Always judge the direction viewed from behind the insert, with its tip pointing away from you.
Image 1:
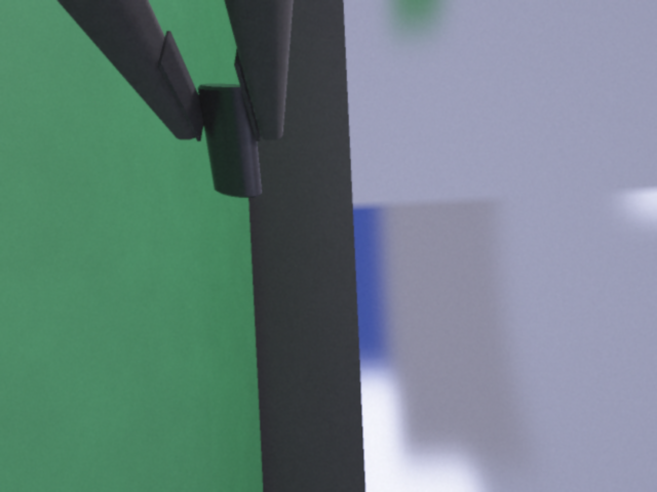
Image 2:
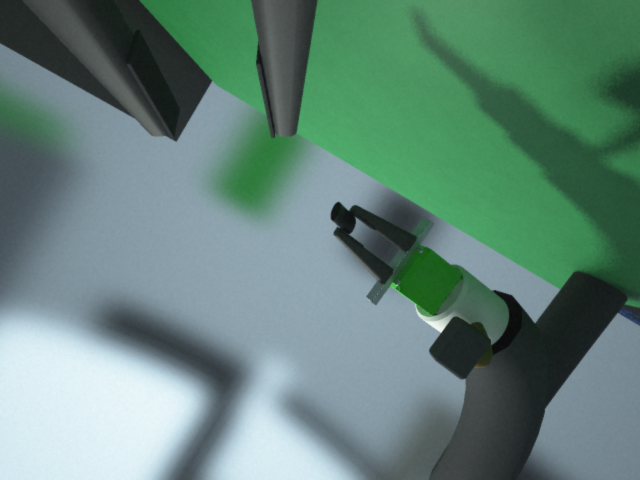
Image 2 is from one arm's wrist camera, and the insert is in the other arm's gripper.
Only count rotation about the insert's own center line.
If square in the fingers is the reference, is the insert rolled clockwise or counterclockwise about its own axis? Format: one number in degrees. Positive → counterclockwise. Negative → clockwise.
-22
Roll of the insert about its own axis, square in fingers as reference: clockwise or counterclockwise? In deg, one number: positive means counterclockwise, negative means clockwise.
-22
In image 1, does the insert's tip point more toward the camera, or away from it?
away
